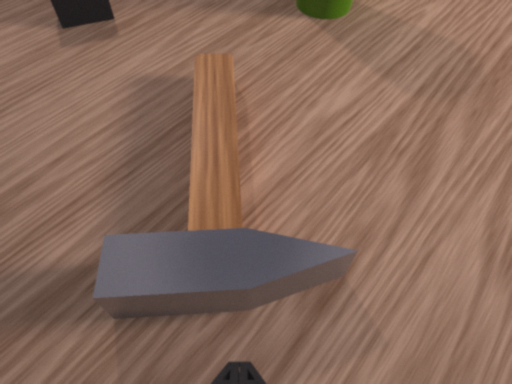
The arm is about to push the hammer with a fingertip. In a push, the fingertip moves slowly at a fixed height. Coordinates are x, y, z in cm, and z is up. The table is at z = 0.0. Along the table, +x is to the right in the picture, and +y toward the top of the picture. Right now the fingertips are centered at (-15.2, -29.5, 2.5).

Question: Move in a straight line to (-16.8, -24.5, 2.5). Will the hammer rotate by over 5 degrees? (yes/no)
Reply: no
